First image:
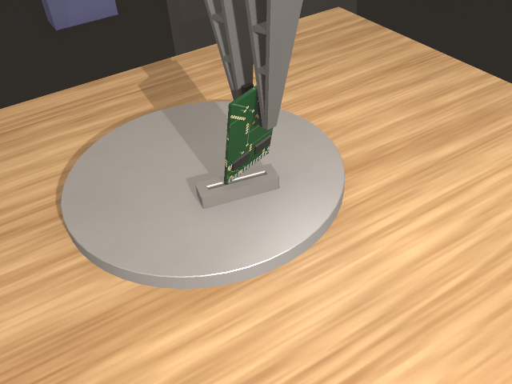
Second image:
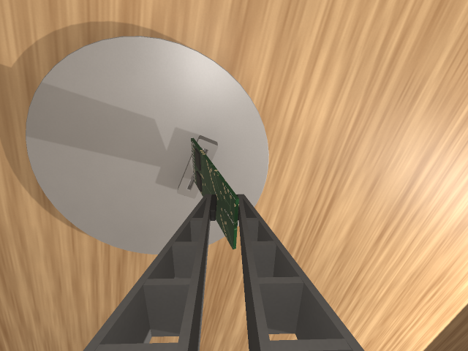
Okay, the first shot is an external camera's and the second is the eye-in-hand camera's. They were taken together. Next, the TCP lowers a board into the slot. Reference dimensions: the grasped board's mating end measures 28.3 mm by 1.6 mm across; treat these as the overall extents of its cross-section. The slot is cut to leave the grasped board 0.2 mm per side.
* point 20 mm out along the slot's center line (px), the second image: (195, 186)
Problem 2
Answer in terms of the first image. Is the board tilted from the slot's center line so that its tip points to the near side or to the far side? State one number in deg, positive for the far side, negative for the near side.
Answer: +20
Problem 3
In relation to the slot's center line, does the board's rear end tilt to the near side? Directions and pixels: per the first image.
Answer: yes
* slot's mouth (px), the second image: (196, 170)
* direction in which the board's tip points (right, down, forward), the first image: [-0.08, 0.50, 0.86]
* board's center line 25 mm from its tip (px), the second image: (208, 183)
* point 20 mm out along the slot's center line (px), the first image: (233, 145)
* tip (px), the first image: (246, 168)
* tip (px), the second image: (193, 160)
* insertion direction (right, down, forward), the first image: [0.06, 0.76, 0.64]
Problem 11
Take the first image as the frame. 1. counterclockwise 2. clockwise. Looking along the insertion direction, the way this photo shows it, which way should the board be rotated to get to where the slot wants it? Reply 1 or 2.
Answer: 2
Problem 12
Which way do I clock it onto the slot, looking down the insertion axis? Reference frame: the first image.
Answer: Clockwise
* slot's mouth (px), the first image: (237, 180)
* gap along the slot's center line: 2 mm
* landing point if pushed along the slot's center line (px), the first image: (246, 171)
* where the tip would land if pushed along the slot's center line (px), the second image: (193, 158)
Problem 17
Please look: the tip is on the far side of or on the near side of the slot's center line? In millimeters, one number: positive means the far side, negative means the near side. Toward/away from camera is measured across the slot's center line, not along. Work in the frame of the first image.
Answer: +6
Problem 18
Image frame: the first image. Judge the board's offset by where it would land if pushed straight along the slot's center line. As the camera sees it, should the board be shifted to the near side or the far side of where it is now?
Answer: the near side
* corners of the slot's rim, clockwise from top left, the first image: (207, 186), (264, 171), (266, 173), (208, 188)
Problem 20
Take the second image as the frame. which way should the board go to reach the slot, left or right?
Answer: right
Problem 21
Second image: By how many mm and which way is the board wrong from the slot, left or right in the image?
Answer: 3 mm left
